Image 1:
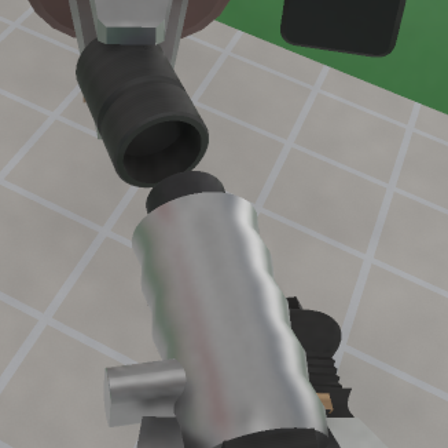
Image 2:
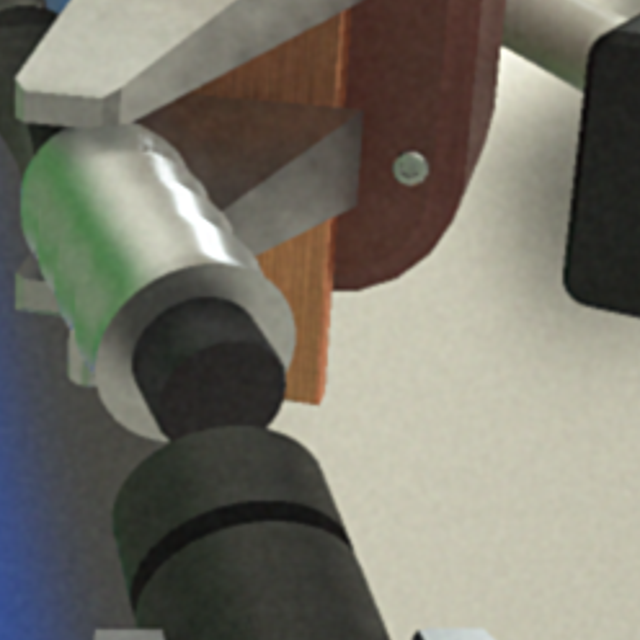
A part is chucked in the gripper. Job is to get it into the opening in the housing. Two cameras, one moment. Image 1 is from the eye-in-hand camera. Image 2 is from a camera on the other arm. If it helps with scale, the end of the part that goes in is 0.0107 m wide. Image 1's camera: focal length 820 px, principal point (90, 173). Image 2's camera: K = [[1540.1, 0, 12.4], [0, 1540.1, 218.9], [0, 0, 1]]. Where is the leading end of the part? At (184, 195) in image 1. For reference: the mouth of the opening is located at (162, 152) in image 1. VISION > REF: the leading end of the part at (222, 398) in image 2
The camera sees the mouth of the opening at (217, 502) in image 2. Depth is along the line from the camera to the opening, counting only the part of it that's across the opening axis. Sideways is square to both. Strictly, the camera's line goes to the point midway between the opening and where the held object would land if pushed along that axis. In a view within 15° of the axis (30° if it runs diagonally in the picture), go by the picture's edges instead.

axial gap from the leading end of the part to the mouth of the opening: 12.1 mm
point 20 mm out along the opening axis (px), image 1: (212, 253)
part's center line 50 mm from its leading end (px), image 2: (62, 132)
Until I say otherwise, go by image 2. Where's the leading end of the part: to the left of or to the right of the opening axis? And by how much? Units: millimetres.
right, 2.7 mm
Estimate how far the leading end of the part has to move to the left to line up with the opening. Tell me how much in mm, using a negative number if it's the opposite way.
2.7
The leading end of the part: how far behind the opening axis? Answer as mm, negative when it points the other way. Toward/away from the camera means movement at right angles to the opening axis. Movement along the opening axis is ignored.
2.4
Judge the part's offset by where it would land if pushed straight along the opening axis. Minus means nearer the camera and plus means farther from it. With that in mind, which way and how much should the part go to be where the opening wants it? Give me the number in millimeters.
-2.4 mm
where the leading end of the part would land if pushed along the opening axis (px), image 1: (155, 137)
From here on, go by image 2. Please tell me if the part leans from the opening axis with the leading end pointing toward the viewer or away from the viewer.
toward
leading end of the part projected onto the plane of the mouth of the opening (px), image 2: (262, 513)
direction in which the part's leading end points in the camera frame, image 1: [-0.15, -0.76, 0.64]
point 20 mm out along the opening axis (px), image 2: (160, 322)
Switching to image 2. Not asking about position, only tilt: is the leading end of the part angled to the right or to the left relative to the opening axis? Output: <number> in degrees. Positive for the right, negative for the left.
7
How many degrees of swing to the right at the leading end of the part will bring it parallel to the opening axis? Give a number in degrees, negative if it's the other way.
-7
